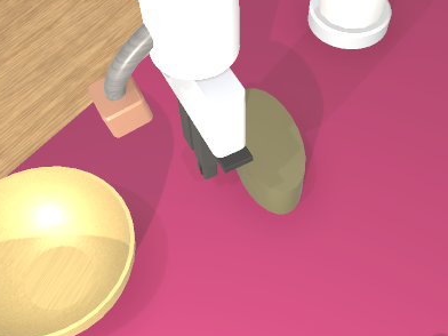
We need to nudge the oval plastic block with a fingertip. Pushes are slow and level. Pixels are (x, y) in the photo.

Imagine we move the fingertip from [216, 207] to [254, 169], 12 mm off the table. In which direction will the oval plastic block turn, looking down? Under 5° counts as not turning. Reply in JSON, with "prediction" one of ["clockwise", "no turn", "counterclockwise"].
{"prediction": "no turn"}
